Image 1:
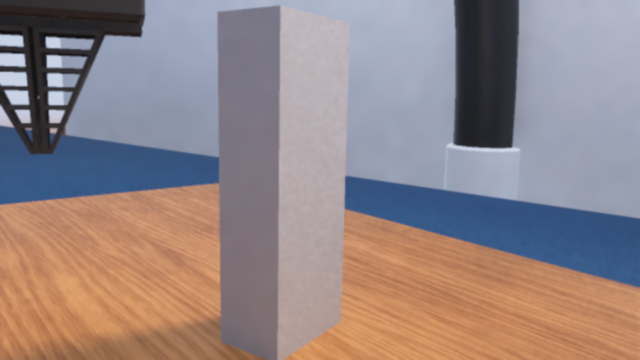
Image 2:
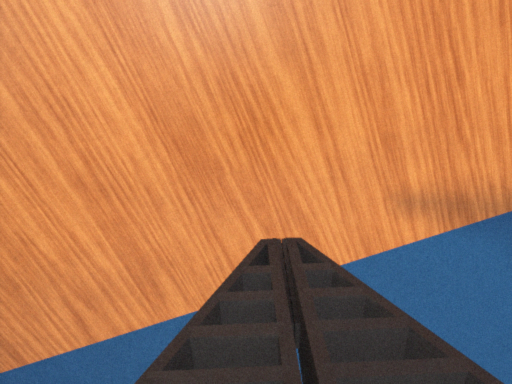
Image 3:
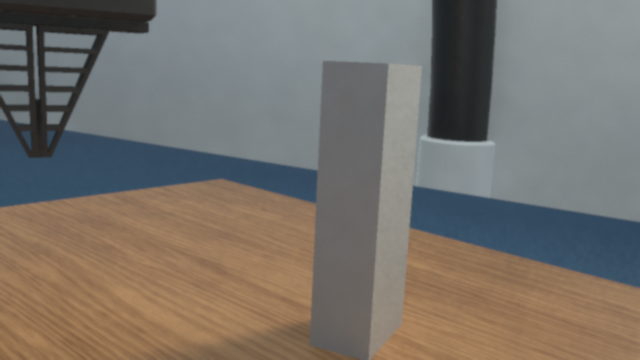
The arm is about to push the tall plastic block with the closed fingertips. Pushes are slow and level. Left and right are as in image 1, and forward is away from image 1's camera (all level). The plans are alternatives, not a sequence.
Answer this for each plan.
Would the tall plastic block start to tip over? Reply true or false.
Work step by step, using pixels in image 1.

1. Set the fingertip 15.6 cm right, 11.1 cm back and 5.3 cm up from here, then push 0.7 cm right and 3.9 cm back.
Center of mass: (285, 182)
Path: (287, 55) to (304, 45)
The push is 9.1 cm up, and the edge of the base is 1.9 cm past the center of mass.
Tipping takes table friction over about 0.2, and most tables have more.
Answer: true

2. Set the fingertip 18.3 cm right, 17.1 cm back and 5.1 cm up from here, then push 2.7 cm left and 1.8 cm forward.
Center of mass: (285, 182)
Path: (374, 46) to (278, 50)
The push is 8.9 cm up, and the edge of the base is 1.1 cm past the center of mass.
Tipping takes table friction over about 0.1, and most tables have more.
Answer: true
